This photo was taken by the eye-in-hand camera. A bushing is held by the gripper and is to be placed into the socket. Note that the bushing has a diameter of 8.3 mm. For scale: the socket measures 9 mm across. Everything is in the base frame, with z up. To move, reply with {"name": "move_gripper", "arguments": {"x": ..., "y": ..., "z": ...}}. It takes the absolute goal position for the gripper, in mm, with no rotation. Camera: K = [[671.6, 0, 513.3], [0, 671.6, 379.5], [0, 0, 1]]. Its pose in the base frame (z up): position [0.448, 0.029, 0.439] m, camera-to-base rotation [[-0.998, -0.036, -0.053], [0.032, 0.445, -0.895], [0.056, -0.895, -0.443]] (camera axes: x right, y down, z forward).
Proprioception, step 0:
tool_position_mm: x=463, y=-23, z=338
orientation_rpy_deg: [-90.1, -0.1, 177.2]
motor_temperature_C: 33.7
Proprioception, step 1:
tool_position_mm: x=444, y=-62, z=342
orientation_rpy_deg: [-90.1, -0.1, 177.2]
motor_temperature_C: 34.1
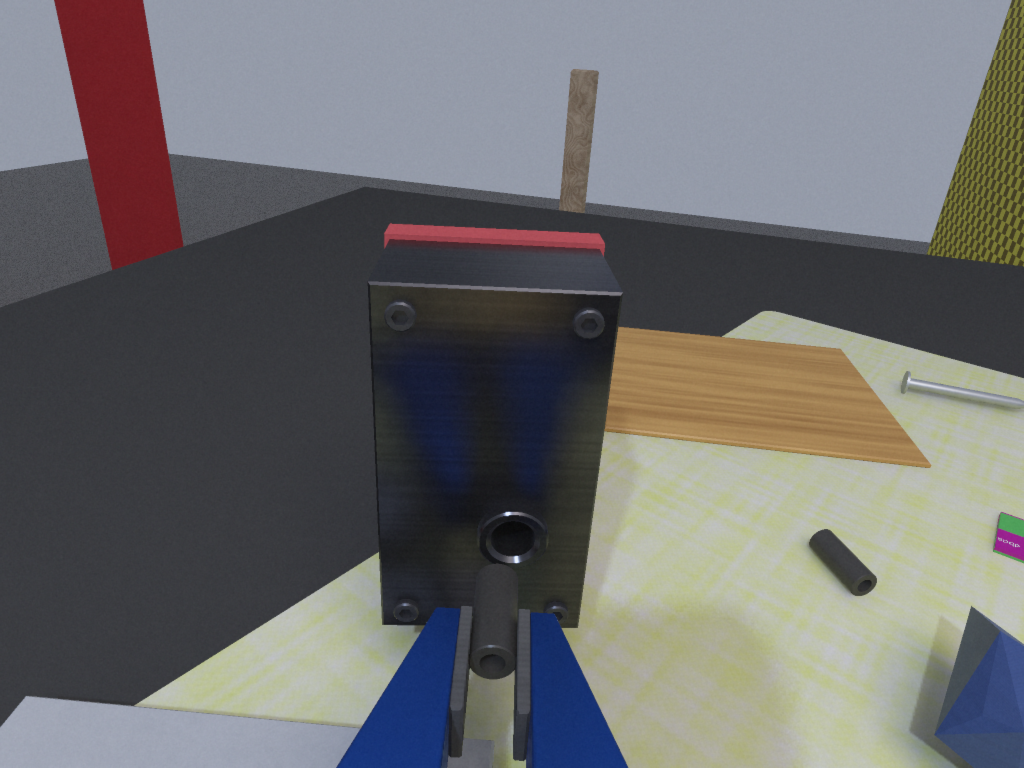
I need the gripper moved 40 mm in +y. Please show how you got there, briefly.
Now at x=444, y=-62, z=342
Move by x=0, y=40, z=0
x: 444 + 0 = 444
y: -62 + 40 = -22
z: 342 + 0 = 342
Answer: {"name": "move_gripper", "arguments": {"x": 444, "y": -22, "z": 342}}
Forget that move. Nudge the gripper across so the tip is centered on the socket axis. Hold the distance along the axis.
{"name": "move_gripper", "arguments": {"x": 441, "y": -62, "z": 348}}
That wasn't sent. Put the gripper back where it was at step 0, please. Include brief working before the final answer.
Now at x=444, y=-62, z=342
Move by x=19, y=39, z=-4
x: 444 + 19 = 463
y: -62 + 39 = -23
z: 342 - 4 = 338
Answer: {"name": "move_gripper", "arguments": {"x": 463, "y": -23, "z": 338}}
